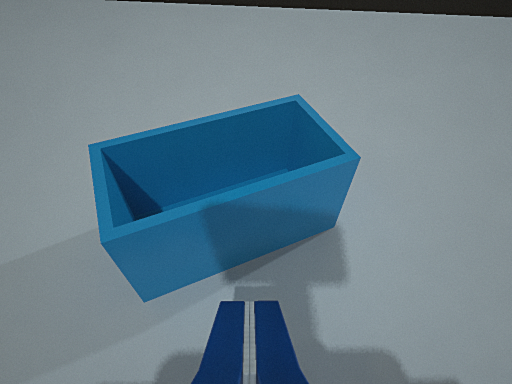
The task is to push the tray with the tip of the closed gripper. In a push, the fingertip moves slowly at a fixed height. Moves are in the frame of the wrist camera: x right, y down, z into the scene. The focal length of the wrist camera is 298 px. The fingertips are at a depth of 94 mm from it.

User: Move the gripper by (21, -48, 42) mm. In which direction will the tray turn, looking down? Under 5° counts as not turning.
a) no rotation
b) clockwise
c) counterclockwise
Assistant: c

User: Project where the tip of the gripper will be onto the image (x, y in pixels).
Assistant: (296, 180)

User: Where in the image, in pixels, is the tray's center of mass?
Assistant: (227, 196)

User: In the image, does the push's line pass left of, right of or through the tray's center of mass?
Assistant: Right of it

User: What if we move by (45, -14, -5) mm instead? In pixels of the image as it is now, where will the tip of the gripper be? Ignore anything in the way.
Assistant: (400, 289)

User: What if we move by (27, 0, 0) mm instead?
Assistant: (335, 328)
